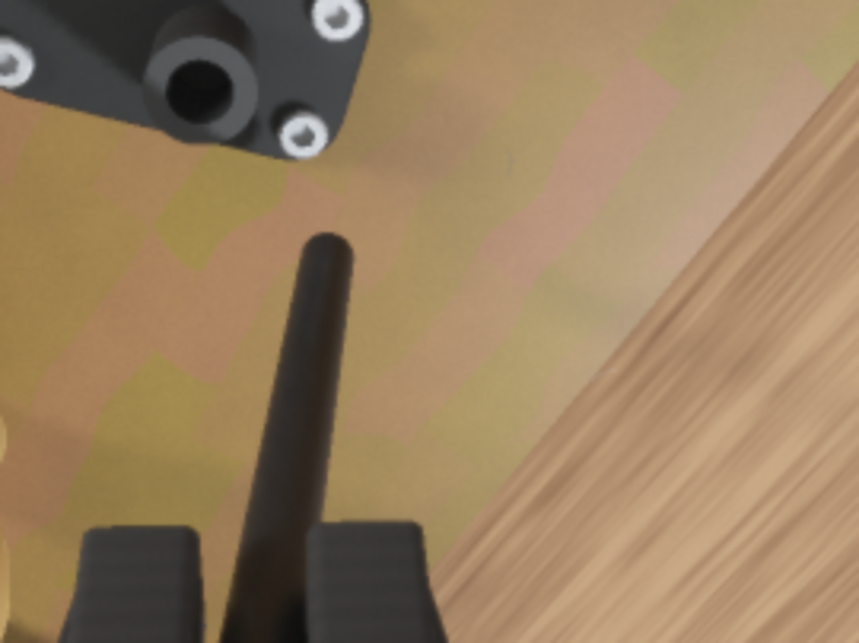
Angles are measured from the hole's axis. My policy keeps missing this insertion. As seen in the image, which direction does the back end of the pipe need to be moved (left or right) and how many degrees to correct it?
Right, 7 degrees
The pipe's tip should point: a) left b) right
a
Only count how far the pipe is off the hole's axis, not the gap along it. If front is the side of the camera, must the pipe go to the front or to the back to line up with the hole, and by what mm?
To the front, 23.4 mm.
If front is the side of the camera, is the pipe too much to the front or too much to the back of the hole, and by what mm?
Too much to the back, 23.4 mm.
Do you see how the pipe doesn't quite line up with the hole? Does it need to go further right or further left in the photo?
It needs to go further left.
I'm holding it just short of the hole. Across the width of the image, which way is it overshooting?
To the right.
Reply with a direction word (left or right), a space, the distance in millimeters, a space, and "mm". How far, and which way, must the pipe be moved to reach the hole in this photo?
left 17.4 mm
